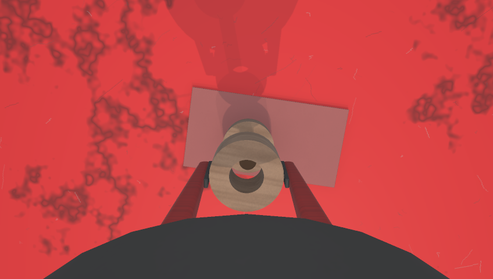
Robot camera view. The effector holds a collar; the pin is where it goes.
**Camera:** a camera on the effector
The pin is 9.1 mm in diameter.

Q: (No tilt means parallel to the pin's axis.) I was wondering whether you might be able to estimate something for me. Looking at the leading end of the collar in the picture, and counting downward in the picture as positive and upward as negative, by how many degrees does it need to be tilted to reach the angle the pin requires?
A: +3°
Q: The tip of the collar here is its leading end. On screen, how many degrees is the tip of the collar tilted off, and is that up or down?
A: 3°, up
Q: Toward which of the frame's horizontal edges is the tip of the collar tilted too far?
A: Toward the top edge
